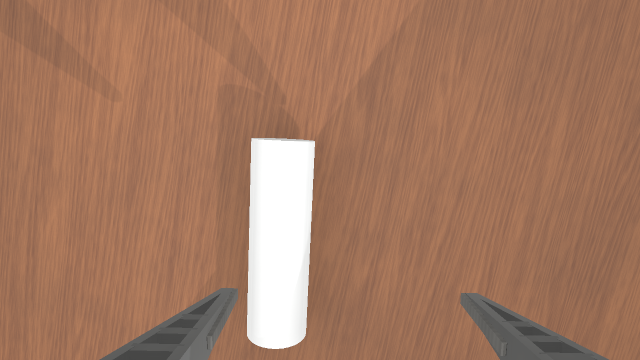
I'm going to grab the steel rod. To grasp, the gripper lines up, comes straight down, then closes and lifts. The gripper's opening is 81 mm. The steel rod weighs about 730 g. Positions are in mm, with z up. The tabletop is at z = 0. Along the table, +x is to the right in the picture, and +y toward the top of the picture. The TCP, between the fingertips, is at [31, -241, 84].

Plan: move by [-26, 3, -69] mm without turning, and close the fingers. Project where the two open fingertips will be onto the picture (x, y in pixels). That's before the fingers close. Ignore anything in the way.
[219, 232] and [366, 235]

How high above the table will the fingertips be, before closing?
15 mm

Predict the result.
It's held firmly, and lifts cleanly.

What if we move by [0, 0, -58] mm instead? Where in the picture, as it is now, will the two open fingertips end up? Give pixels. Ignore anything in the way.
[263, 244] and [419, 247]
